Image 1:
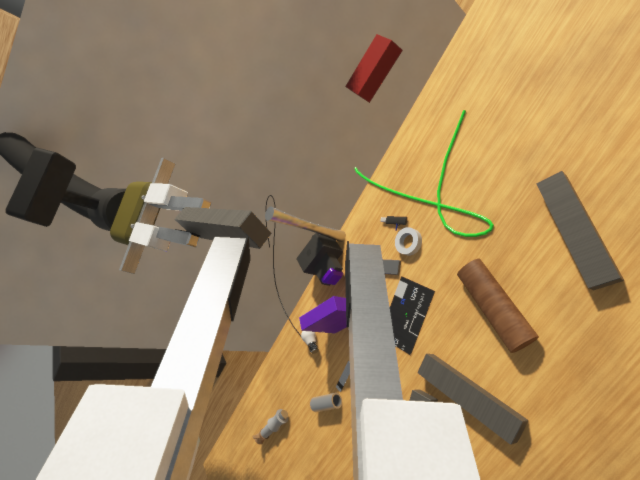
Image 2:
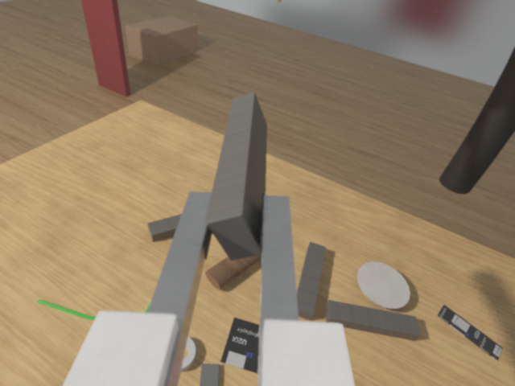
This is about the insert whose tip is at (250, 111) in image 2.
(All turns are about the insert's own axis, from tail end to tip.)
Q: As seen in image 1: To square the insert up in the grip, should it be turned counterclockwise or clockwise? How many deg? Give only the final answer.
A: 22° counterclockwise

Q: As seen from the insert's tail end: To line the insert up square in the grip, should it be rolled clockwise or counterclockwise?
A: Clockwise

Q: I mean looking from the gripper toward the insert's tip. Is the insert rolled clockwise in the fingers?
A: No

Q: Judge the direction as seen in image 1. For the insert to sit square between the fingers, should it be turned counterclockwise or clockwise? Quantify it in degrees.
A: 22° counterclockwise
